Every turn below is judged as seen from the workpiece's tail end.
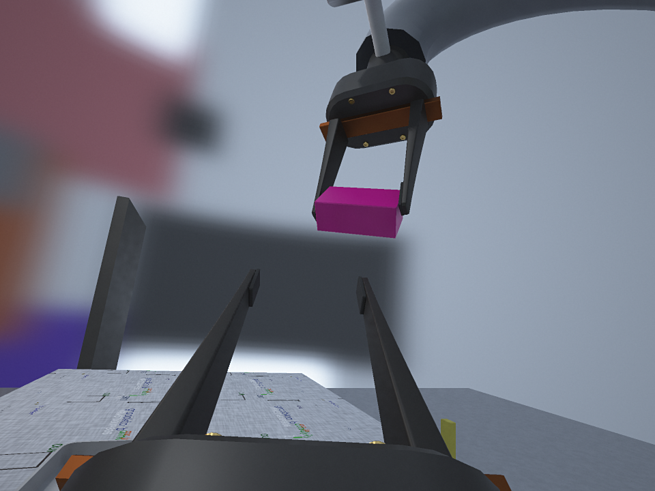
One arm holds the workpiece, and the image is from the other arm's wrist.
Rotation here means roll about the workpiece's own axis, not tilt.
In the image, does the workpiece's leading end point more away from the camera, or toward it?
Toward
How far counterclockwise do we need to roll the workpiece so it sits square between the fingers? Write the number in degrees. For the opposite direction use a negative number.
-10
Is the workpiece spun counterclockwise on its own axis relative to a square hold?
Yes
